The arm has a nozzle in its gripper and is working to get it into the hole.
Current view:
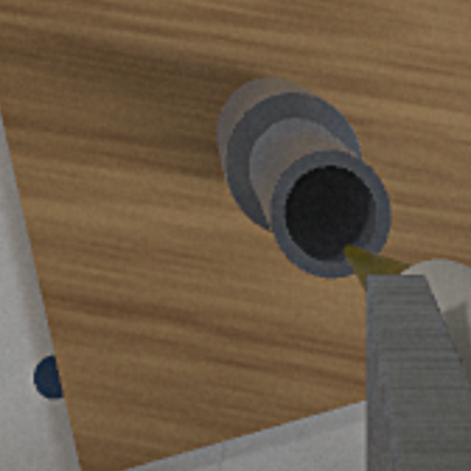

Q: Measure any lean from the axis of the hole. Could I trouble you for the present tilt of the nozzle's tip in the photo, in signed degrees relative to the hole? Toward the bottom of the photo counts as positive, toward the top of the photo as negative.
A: +2.1°

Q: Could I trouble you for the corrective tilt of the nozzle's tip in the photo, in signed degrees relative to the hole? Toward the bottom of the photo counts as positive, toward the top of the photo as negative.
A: -2.1°

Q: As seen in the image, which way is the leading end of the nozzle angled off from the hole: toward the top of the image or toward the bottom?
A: bottom

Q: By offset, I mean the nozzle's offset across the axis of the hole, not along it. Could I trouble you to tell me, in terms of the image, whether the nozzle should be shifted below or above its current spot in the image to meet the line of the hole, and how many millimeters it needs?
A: Above, 3 mm

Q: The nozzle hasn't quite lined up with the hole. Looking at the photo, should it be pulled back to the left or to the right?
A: It should be pulled back to the left.

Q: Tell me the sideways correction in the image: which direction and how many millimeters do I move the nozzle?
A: Left, 2 mm

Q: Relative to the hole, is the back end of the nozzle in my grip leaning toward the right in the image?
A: Yes

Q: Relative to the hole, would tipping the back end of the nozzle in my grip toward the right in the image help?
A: No
